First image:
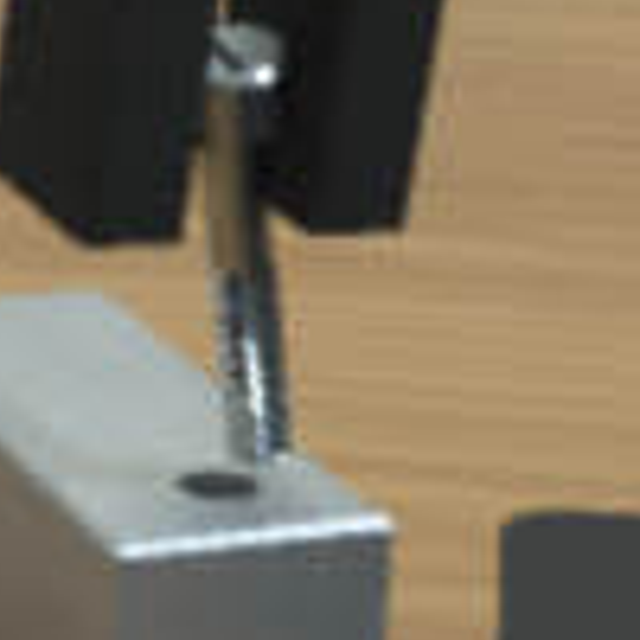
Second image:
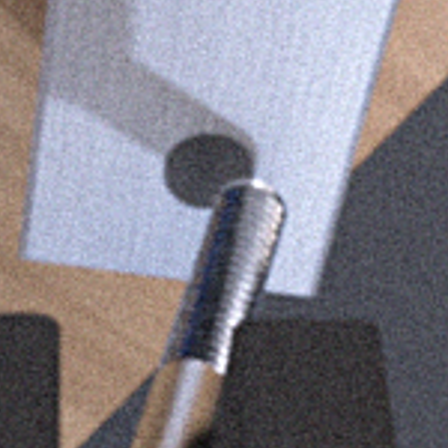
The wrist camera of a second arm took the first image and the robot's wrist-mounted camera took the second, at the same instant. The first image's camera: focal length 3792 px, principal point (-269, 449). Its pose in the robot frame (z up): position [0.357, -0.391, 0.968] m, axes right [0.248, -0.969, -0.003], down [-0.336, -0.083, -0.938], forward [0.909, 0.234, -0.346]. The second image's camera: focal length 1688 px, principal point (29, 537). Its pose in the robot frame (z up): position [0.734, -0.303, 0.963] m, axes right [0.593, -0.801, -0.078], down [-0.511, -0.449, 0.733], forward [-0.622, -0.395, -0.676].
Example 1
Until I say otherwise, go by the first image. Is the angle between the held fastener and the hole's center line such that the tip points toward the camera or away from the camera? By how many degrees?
Away, 12°
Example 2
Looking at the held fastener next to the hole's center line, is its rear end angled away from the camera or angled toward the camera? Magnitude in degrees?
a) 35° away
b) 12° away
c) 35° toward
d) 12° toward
d
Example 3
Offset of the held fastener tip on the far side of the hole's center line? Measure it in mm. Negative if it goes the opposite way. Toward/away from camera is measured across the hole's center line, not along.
1.0
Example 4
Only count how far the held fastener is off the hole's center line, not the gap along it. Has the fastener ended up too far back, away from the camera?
Yes
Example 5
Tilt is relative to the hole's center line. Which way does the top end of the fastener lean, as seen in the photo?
Left
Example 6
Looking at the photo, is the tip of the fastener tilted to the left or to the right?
To the right.
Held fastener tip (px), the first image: (260, 451)
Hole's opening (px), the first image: (218, 485)
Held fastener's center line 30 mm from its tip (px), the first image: (231, 152)
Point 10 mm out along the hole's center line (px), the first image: (223, 379)
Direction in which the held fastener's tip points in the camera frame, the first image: [0.15, 0.84, 0.52]
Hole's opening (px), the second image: (208, 172)
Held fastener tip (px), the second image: (251, 206)
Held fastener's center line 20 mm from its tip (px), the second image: (192, 390)
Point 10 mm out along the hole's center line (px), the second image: (207, 248)
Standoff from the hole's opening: 3.1 mm
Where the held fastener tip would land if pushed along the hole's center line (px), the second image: (251, 183)
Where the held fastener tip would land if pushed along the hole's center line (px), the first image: (259, 483)
